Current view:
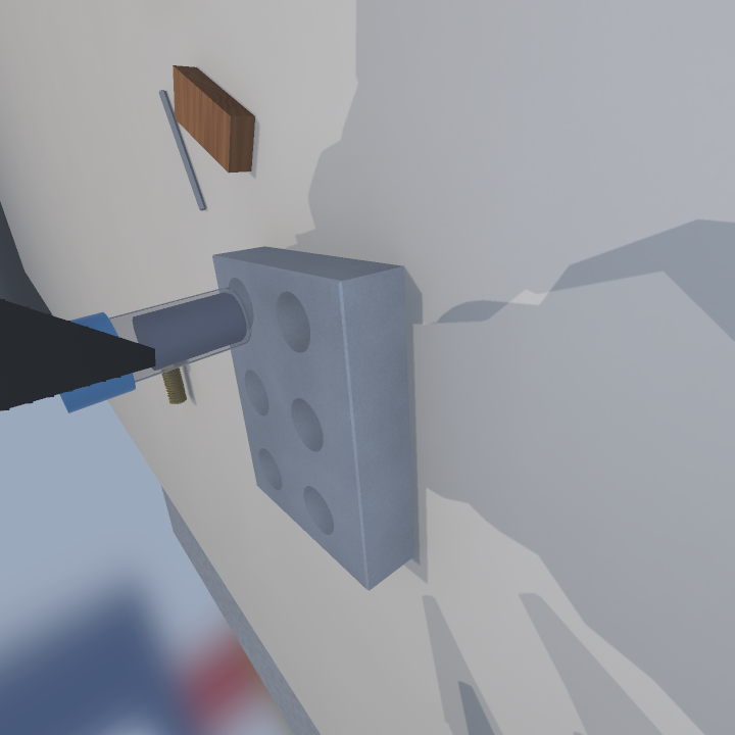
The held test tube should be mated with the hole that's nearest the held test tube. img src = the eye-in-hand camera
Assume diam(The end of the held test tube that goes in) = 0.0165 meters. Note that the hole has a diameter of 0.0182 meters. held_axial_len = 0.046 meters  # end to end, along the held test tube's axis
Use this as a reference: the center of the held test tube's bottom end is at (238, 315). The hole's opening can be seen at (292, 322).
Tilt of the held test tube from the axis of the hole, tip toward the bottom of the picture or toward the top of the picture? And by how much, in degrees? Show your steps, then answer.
Tip at (238, 315)
20 mm back along its center line: (165, 337)
If it were straight, that would be at (164, 333)
The difference has a component of 3.8 px toward the bottom of the picture
At about 4.02 px/mm, that's 3.8 / 4.02 = 0.9 mm
Its back end leans asin(0.9 / 20) = 3° that way, so its tip points toward the top of the picture
Answer: Up, 3°
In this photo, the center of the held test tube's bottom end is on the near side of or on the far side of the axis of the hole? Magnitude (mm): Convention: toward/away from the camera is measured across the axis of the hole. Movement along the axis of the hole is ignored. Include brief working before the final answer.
Tip at (238, 315), hole at (292, 322)
Gap along the axis ≈ 13.3 mm
Pushed straight in, it lands at (279, 304)
Its miss has a component of 7.4 px to the far side
Scale that way ≈ 1.61 px/mm
Offset = 7.4 / 1.61 = 4.6 mm
Answer: Far side, 4.6 mm
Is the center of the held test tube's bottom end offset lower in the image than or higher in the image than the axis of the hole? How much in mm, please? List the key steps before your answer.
Tip at (238, 315), hole at (292, 322)
Gap along the axis ≈ 13.3 mm
Pushed straight in, it lands at (279, 304)
Its miss has a component of 20.7 px toward the top of the picture
Scale that way ≈ 3.48 px/mm
Offset = 20.7 / 3.48 = 5.9 mm
Answer: Higher, 5.9 mm
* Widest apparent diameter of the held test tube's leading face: 54 px
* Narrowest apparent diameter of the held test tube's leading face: 19 px
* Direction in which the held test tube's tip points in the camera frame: [0.76, -0.34, 0.55]
